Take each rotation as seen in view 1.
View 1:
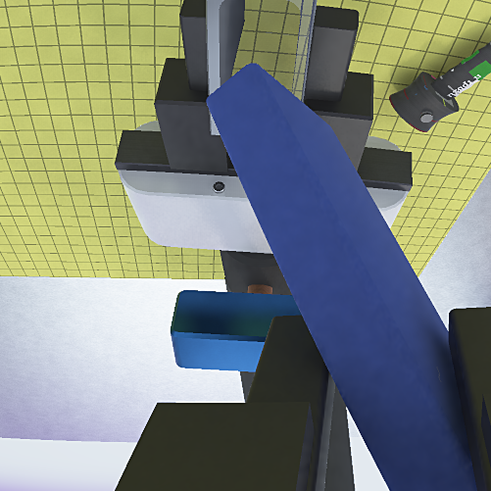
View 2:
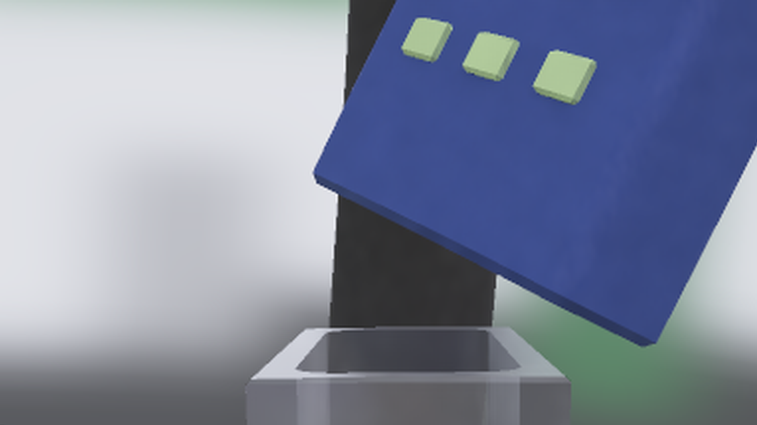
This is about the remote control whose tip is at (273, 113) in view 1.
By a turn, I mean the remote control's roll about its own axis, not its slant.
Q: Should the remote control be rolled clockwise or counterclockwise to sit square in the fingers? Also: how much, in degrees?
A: Clockwise, 23°
